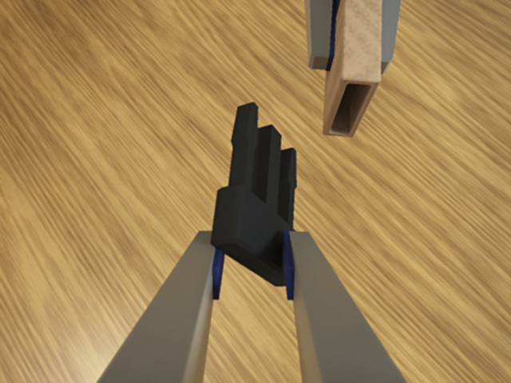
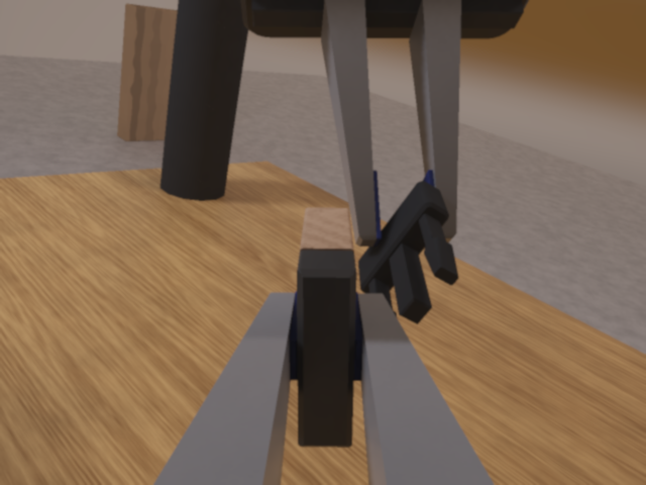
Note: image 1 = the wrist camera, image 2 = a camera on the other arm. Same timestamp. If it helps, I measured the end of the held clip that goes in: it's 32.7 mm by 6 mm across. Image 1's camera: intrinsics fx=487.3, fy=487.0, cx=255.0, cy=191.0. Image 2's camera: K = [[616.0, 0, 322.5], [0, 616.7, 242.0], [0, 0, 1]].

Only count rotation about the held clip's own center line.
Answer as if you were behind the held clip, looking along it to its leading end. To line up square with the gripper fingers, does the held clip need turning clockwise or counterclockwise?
clockwise
